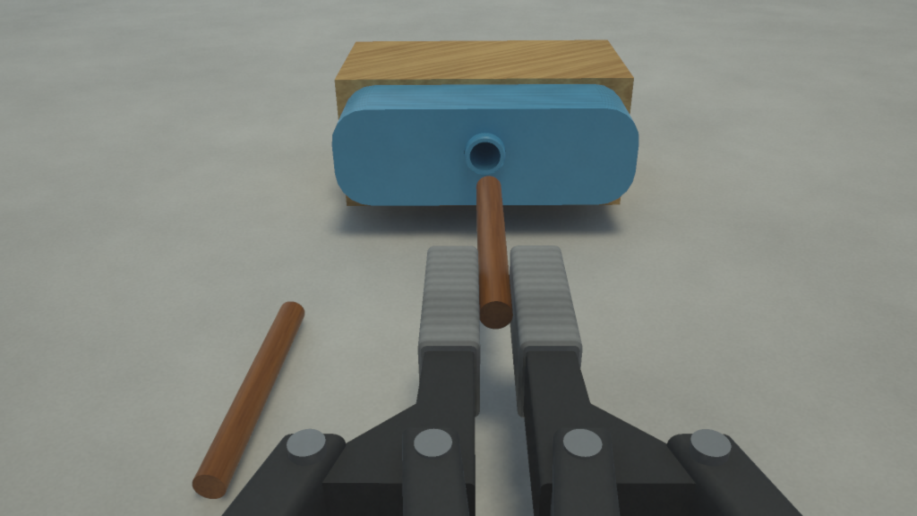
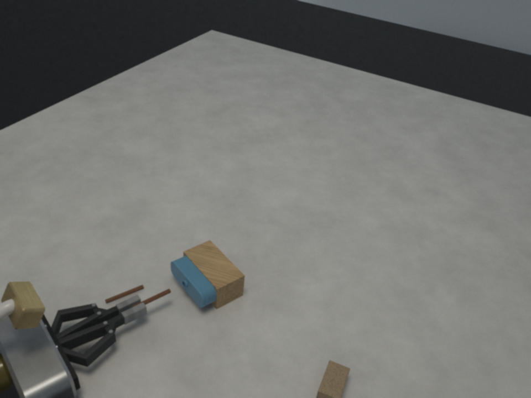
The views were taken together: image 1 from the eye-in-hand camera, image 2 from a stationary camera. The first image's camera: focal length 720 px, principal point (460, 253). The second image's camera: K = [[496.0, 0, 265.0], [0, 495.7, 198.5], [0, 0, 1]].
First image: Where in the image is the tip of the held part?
(488, 187)
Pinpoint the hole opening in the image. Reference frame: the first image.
(485, 156)
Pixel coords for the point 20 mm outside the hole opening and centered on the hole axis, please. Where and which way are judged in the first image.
(486, 188)
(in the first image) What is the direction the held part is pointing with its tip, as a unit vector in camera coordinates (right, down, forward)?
[0.01, -0.50, 0.87]
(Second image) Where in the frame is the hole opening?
(184, 284)
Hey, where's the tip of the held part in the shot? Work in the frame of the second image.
(169, 290)
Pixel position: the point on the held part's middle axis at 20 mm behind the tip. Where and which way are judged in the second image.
(155, 297)
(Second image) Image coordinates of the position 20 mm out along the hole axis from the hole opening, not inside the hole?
(170, 290)
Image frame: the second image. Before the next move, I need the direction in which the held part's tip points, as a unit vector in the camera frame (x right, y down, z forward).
[0.78, -0.32, 0.54]
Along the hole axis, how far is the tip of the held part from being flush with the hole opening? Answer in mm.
21 mm
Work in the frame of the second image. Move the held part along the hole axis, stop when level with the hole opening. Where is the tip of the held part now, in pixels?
(184, 283)
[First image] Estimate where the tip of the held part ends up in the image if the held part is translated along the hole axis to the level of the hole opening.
(486, 152)
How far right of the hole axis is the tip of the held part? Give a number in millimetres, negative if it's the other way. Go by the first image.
0
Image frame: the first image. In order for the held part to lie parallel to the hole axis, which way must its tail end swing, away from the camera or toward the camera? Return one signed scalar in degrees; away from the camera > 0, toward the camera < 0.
0
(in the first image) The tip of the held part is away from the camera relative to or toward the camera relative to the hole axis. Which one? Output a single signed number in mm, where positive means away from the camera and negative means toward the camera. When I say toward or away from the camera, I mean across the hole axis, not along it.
-1
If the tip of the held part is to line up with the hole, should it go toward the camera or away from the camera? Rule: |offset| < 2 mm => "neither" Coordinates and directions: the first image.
neither
